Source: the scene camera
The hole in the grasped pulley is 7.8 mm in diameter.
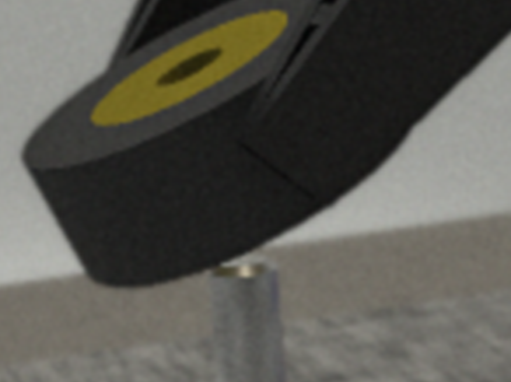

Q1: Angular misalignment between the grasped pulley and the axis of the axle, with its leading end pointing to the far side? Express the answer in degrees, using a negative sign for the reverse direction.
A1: +7
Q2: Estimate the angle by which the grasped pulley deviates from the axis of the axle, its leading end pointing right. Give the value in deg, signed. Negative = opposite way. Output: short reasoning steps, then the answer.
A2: Leading end at (254, 188)
10 mm back along its center line: (211, 107)
If it were straight, that would be at (246, 94)
The difference has a component of 36.8 px left
At about 9.6 px/mm, that's 36.8 / 9.6 = 3.8 mm
Its top leans asin(3.8 / 10) = 22° that way, so its leading end points right
=> +22
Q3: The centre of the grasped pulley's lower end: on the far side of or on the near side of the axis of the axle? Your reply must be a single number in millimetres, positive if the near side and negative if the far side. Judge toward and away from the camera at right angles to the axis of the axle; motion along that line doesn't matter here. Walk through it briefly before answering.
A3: Leading end at (254, 188), axle at (242, 260)
Gap along the axis ≈ 7.7 mm
Pushed straight on, it lands at (261, 260)
Its miss has a component of 1.6 px to the near side
Scale that way ≈ 2.05 px/mm
Offset = 1.6 / 2.05 = 0.8 mm
=> +0.8
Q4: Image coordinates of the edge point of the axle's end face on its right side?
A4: (267, 258)
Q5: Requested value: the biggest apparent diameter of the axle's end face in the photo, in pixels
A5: 52 px
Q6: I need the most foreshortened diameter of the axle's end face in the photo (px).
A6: 11 px
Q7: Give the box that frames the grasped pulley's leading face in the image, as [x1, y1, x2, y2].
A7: [88, 91, 423, 293]
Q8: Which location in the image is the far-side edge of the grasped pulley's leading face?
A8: (242, 139)
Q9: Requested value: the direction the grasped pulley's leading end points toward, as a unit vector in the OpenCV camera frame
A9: [0.45, 0.84, 0.28]
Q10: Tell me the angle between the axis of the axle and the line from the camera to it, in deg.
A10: 77°
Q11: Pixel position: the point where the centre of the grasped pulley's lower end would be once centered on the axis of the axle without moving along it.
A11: (235, 189)
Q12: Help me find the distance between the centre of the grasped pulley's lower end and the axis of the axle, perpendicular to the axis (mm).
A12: 2.2 mm
